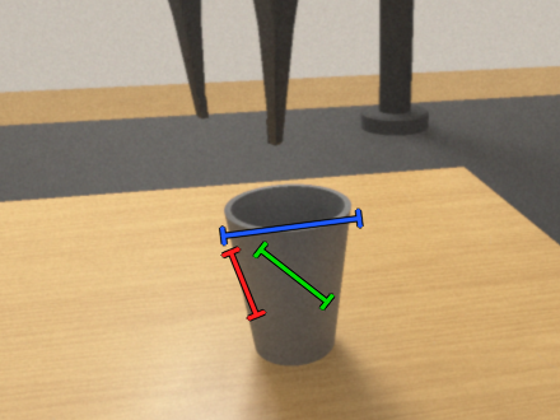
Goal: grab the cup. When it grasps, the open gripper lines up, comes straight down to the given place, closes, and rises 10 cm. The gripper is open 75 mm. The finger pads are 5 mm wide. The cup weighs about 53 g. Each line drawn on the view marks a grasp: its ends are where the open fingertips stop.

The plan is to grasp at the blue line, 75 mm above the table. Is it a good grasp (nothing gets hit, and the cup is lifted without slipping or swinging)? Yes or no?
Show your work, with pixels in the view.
Open fingertips: (223, 235) and (359, 218)
Way in: clear.
The fingers overlap it by 12 mm from their tips.
Width at the pads: 66 mm
Once gripped, the pads press on it head-on.
Weight: about 53 g
Center of mass: (291, 279), 3 mm horizontally from the middle of where it's gripped
The pads can hold that.
Answer: Yes
